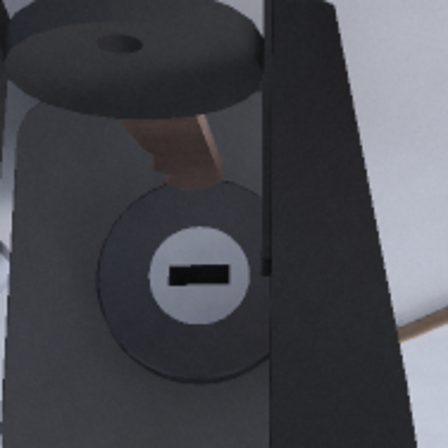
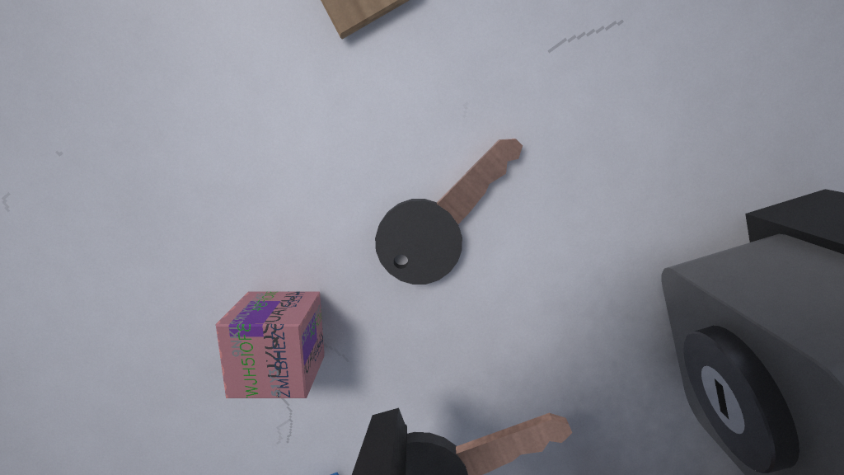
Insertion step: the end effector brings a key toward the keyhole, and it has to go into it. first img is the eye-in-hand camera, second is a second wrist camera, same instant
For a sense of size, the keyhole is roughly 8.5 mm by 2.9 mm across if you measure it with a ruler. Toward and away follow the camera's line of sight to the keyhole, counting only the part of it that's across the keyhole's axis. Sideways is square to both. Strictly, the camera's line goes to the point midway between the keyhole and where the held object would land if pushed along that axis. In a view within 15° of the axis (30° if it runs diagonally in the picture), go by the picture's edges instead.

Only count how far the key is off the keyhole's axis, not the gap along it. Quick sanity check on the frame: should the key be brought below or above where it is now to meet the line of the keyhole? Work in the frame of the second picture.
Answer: Below

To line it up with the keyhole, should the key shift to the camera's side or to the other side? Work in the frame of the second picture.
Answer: the camera's side

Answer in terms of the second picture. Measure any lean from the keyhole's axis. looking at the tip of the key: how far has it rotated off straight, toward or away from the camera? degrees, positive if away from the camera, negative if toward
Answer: -3°

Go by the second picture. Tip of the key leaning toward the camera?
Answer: Yes

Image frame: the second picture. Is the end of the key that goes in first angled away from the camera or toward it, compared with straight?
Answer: toward

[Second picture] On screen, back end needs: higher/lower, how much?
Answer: Higher, 4°

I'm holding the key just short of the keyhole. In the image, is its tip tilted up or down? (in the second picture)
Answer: Up
